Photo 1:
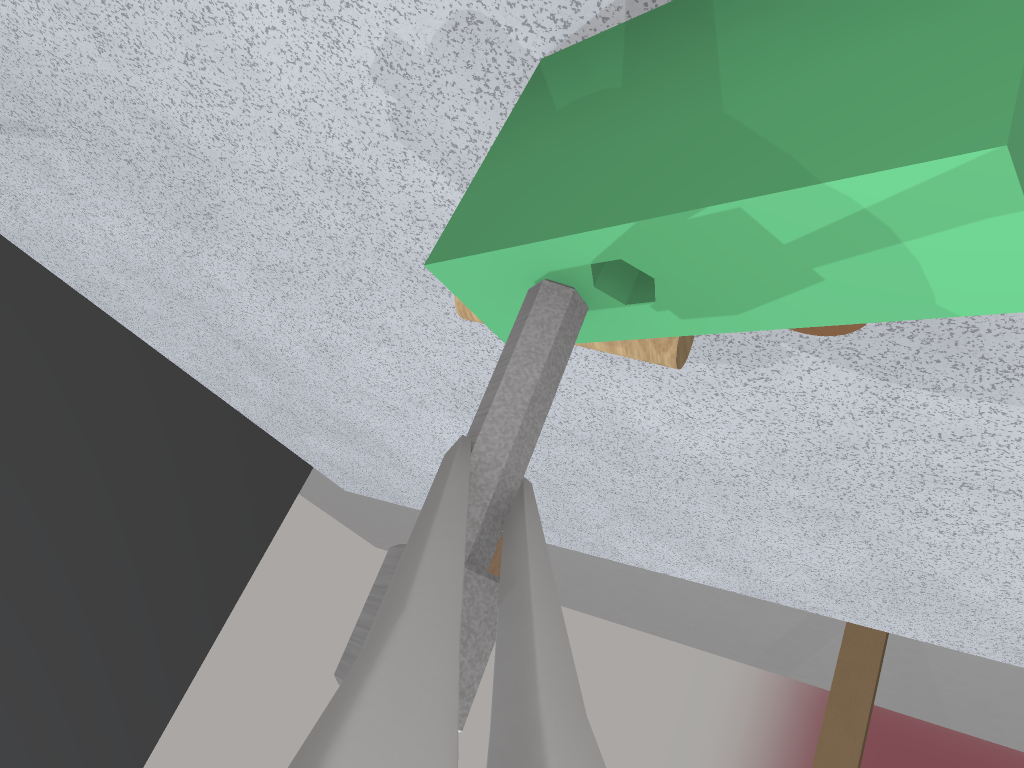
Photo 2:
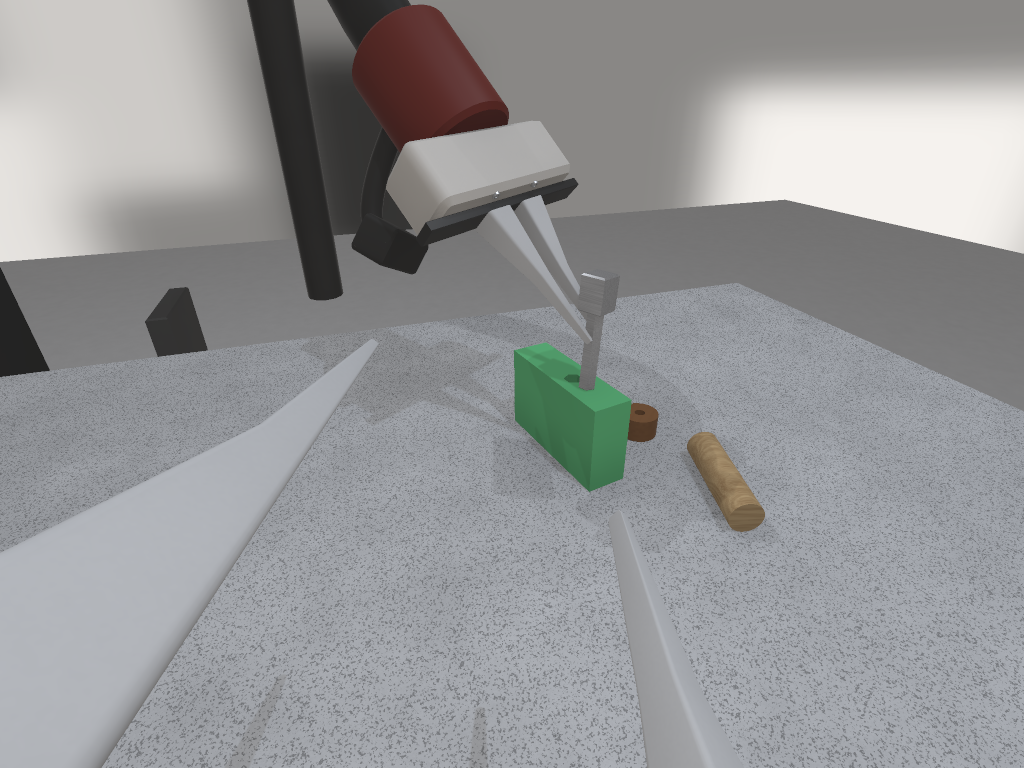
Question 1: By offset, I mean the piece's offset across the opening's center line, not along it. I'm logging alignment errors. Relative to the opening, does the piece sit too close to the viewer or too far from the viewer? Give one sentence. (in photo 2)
It sits too close to the viewer.
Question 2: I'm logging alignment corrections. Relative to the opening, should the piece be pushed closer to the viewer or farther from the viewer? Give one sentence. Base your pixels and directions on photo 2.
It should be pushed farther from the viewer.
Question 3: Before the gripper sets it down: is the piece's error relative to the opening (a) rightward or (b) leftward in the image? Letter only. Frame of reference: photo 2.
a
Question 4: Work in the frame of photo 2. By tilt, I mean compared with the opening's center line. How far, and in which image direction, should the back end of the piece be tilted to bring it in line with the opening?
3° to the left
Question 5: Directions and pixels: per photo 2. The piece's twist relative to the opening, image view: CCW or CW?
CCW
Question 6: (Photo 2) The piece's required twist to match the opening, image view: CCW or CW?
CW
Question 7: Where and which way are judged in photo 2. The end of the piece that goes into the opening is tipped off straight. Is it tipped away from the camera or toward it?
toward
